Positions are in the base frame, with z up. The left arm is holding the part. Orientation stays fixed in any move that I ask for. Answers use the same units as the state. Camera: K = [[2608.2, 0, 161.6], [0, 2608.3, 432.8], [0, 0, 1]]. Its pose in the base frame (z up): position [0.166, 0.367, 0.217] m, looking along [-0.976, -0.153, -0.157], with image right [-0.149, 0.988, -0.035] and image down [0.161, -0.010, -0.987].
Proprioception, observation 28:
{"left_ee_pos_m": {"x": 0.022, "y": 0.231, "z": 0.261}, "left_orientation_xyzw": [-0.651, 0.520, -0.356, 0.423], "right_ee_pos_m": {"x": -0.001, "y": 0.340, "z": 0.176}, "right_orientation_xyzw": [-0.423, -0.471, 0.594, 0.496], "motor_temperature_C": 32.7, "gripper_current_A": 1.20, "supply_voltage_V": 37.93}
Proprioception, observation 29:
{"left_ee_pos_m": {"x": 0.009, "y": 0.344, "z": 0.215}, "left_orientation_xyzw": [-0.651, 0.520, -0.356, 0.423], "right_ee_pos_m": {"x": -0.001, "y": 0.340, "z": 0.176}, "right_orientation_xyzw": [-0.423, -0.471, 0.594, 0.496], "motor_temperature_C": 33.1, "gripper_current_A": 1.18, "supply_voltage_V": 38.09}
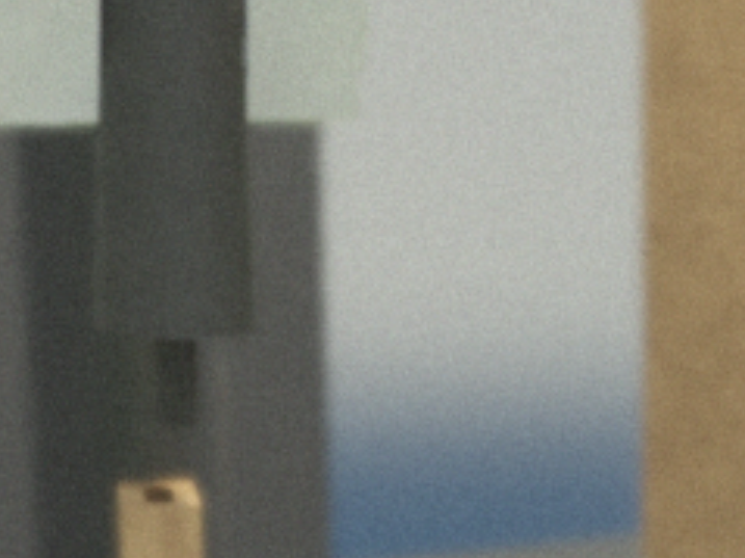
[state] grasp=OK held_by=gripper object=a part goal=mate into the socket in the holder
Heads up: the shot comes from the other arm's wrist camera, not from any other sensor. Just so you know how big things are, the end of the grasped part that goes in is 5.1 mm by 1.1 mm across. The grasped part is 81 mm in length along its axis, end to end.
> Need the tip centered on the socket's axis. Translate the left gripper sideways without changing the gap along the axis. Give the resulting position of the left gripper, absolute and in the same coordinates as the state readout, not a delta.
{"x": 0.006, "y": 0.342, "z": 0.215}
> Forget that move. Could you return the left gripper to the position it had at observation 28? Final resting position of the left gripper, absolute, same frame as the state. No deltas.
{"x": 0.022, "y": 0.231, "z": 0.261}
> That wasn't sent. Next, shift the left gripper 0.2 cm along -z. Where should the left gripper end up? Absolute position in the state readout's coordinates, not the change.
{"x": 0.009, "y": 0.344, "z": 0.213}
